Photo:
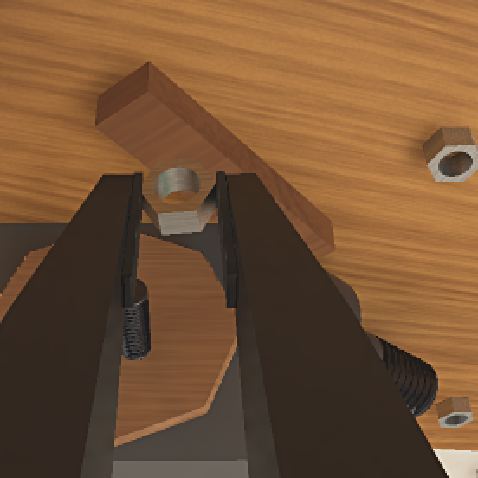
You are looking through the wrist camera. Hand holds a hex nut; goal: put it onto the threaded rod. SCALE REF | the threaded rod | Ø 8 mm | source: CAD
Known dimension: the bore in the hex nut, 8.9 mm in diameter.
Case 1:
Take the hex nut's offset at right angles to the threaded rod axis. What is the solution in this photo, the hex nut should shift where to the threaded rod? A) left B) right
A
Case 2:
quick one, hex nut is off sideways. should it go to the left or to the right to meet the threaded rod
to the left
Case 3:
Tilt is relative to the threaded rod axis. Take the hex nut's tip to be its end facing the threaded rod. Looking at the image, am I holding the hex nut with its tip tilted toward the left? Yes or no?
No
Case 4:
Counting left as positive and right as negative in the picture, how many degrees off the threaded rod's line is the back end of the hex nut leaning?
7.0°
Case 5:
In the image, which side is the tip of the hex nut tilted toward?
Right
